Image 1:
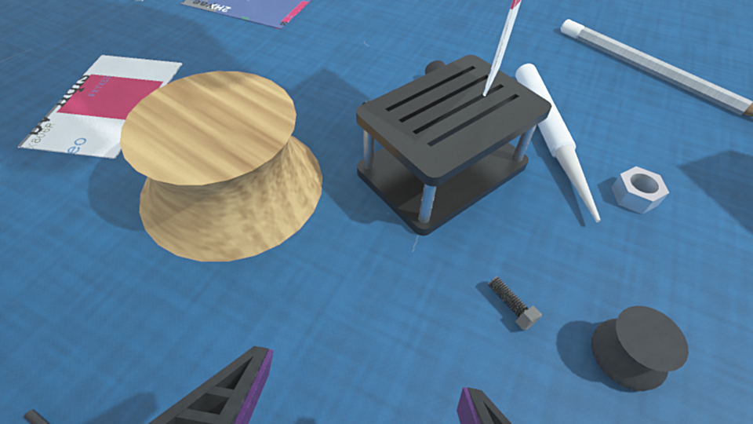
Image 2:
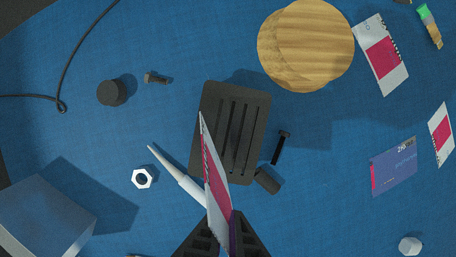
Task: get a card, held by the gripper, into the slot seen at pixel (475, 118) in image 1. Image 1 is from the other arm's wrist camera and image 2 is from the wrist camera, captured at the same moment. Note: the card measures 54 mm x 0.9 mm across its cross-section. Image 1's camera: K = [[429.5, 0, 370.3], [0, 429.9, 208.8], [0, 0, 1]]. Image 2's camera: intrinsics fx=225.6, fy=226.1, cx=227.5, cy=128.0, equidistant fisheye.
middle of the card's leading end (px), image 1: (491, 80)
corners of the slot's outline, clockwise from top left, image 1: (426, 143), (515, 93), (519, 96), (430, 146)
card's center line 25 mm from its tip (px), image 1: (513, 14)
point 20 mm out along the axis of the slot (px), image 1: (486, 79)
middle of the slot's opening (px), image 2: (214, 134)
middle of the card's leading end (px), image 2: (213, 145)
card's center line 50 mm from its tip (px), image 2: (222, 198)
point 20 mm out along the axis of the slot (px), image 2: (214, 139)
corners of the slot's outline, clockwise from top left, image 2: (220, 98), (223, 98), (209, 169), (206, 168)
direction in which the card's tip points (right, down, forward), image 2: [-0.14, -0.47, 0.87]
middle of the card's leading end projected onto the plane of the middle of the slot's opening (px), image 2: (213, 140)
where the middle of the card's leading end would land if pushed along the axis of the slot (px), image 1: (482, 114)
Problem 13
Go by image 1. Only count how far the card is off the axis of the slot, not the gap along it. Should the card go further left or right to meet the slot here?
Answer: left
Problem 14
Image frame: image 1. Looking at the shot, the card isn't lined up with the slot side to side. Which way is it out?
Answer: Right
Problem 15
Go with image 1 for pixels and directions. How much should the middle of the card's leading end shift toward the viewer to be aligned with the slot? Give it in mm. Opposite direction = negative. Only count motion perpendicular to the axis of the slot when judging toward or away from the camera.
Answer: 3.8
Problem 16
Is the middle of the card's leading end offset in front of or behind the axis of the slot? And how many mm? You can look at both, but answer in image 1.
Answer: behind, 3.8 mm
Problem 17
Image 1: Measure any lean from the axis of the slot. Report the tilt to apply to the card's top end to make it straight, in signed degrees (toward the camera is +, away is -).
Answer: +21°
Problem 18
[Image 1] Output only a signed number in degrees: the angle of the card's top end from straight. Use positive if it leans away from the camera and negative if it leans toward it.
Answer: 21
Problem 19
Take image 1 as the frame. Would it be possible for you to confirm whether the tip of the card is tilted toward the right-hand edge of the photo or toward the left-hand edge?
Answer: It is tilted toward the left-hand edge.
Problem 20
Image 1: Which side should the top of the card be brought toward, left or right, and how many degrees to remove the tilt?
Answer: Left, 2°
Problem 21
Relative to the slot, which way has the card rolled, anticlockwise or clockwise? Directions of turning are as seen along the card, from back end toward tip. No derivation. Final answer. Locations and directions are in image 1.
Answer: anticlockwise
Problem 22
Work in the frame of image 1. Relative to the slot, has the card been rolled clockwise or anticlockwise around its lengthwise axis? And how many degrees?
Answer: anticlockwise, 30°
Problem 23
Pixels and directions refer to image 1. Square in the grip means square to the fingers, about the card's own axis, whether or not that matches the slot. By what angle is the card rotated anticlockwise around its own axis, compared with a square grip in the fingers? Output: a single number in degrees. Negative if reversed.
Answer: 28
